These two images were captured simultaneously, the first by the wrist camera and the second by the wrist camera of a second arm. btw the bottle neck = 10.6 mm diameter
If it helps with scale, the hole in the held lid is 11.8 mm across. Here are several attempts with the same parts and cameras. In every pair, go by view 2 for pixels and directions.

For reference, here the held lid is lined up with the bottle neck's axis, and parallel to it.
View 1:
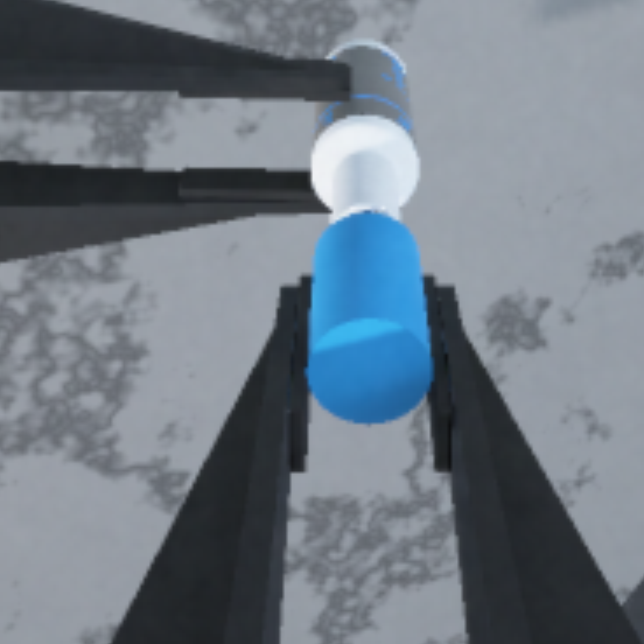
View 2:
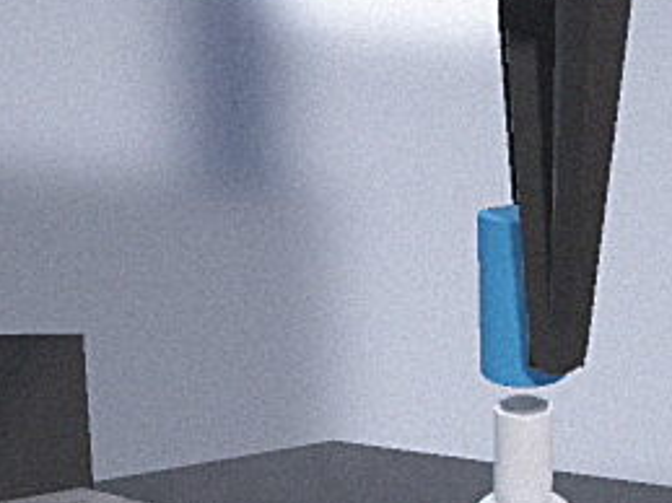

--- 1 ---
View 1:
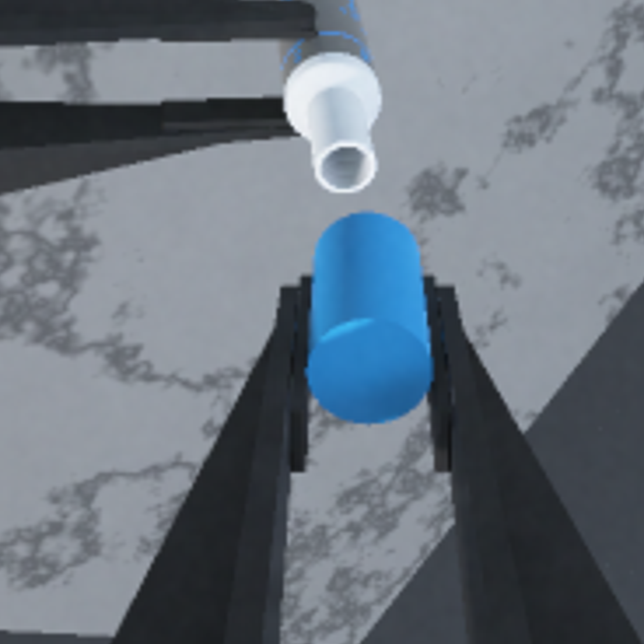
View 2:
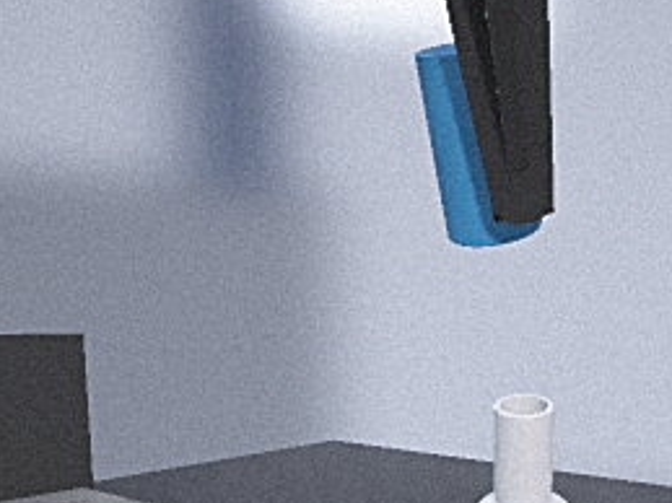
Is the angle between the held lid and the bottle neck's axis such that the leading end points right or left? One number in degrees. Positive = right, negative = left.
7.7
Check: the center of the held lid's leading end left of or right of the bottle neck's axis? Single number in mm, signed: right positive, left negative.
-5
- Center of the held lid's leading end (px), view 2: [494, 230]

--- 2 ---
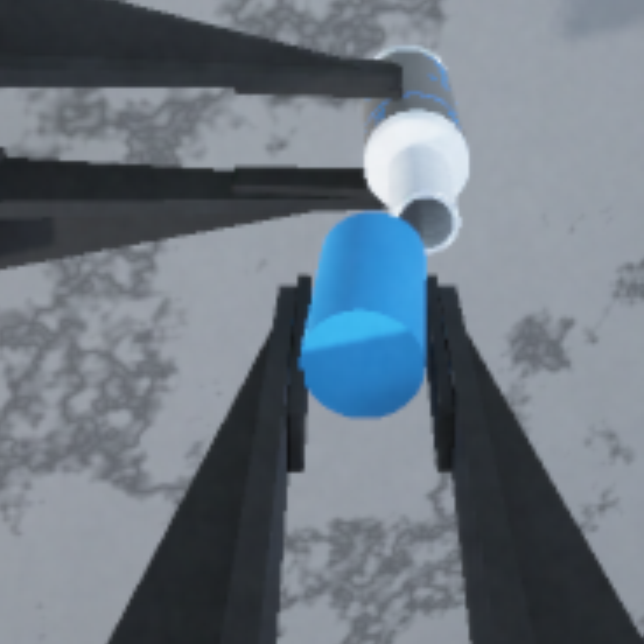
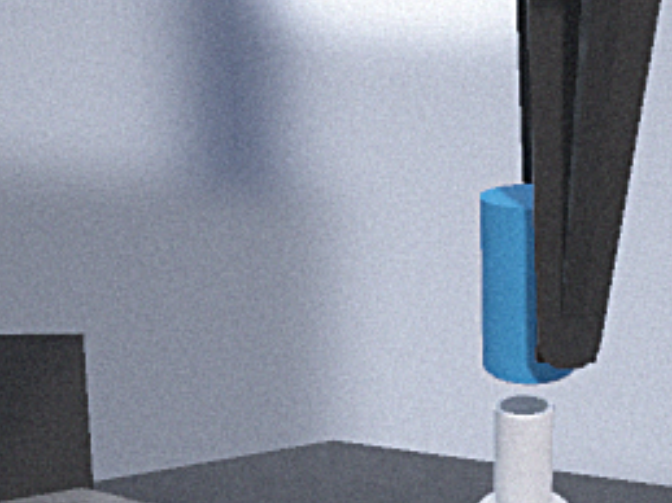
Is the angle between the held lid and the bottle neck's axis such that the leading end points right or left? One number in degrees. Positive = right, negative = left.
-0.4
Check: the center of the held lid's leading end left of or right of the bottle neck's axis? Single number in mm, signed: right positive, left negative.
1
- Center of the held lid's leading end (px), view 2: [529, 364]

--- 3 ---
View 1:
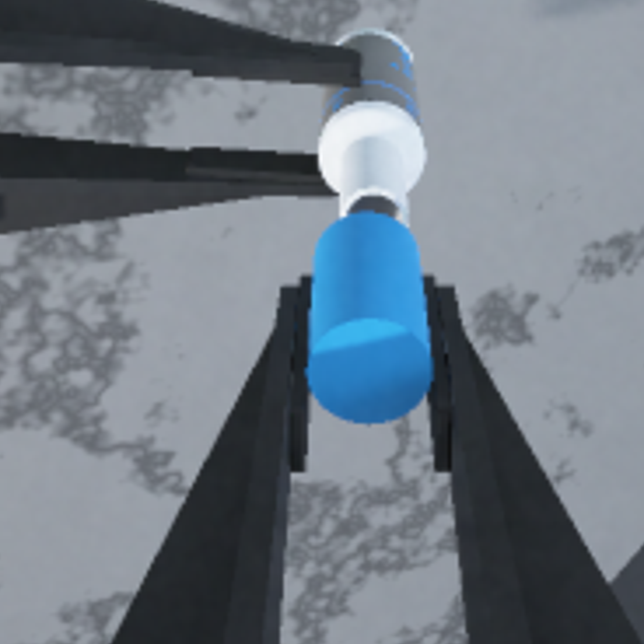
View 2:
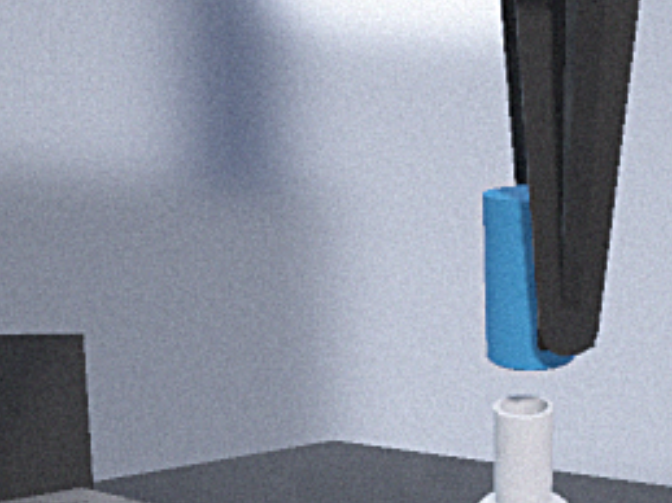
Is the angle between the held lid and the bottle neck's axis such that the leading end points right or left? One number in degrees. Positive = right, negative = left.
0.4
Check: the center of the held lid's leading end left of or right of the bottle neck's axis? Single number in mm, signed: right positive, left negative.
1
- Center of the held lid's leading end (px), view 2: [530, 356]

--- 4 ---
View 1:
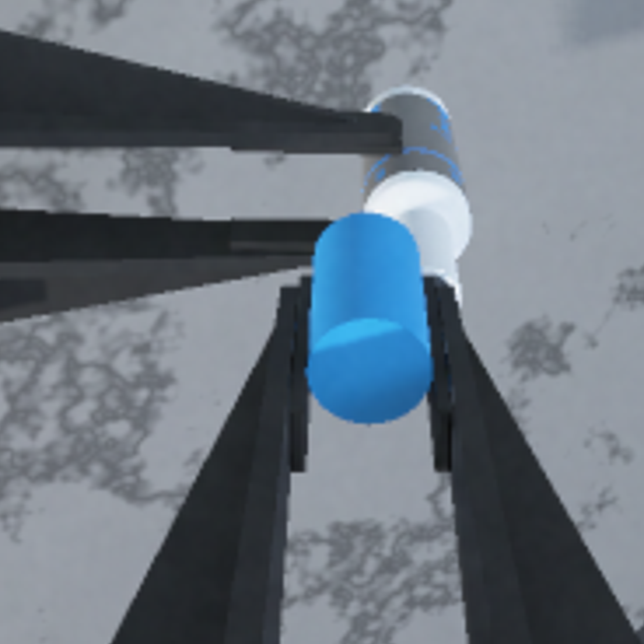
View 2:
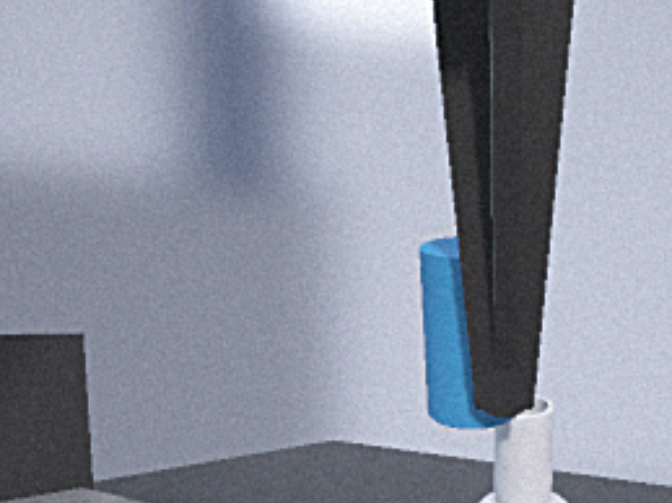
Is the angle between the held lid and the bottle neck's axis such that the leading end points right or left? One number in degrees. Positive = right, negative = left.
0.0
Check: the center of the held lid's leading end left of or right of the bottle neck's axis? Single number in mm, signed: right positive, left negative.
-9
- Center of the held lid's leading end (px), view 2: [473, 410]

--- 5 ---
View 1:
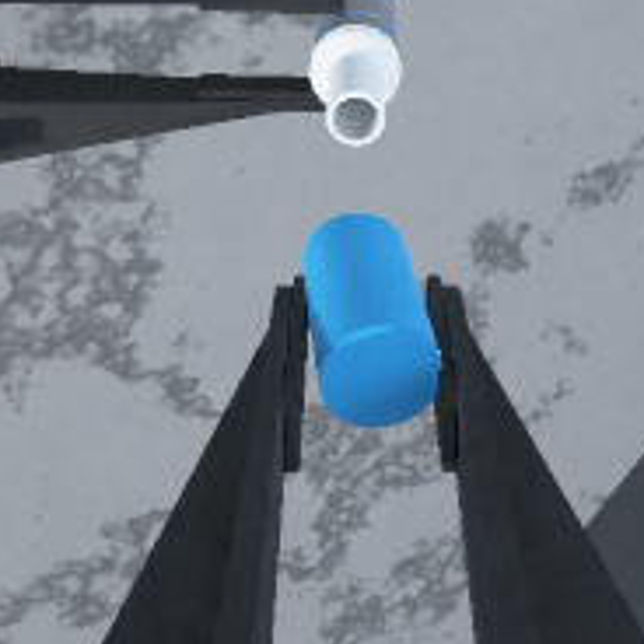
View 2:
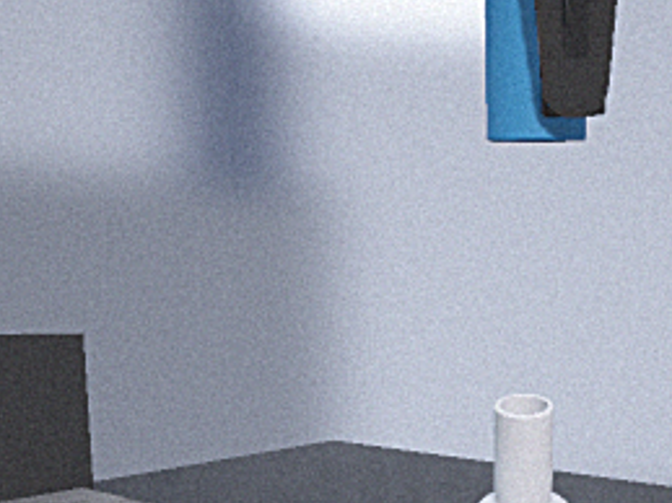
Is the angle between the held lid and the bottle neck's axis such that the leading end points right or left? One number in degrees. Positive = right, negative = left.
0.4
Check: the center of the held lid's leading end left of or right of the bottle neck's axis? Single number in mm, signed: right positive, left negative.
2
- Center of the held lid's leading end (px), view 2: [536, 141]
